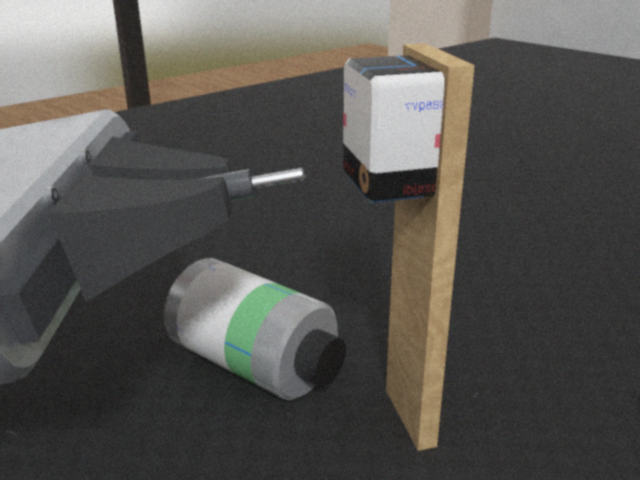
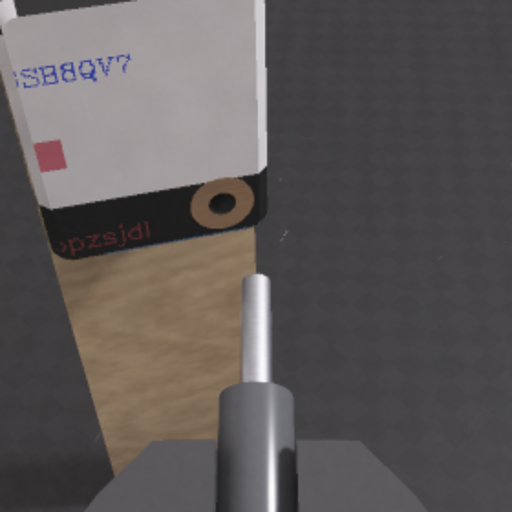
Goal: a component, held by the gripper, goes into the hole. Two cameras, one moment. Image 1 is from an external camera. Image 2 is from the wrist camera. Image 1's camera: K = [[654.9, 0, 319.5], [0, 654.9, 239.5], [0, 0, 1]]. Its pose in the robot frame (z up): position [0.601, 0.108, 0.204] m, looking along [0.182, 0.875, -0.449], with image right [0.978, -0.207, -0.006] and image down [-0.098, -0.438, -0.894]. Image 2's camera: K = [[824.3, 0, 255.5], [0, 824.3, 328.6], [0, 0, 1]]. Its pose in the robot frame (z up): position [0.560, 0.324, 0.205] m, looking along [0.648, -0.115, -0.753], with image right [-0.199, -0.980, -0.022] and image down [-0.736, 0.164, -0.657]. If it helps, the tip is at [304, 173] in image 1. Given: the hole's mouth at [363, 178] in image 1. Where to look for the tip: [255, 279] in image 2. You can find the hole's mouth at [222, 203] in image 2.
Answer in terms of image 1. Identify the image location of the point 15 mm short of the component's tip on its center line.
[260, 181]
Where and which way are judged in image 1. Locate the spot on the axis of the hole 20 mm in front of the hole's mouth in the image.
[307, 184]
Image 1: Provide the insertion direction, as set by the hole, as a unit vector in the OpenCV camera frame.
[0.97, -0.12, 0.22]
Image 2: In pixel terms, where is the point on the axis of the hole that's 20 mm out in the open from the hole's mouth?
[252, 293]
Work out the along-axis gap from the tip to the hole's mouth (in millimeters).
21.1 mm
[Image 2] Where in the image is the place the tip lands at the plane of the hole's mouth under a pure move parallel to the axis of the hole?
[222, 183]
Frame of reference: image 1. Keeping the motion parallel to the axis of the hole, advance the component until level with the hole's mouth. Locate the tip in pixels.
[364, 167]
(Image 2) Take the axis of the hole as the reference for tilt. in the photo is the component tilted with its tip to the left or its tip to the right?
right
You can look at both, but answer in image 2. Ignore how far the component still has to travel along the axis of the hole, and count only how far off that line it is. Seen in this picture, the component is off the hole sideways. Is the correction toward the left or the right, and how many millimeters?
Toward the left, 1.0 mm
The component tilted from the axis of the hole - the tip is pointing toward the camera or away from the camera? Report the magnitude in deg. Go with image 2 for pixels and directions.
toward, 7°
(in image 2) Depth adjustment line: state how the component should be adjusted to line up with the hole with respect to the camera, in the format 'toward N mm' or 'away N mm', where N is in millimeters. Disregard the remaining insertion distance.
away 3.8 mm
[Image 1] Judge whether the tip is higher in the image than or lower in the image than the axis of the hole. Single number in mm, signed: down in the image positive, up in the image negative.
-3.5
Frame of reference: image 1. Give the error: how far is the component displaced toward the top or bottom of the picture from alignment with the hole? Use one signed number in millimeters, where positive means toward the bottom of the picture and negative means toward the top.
-3.5 mm
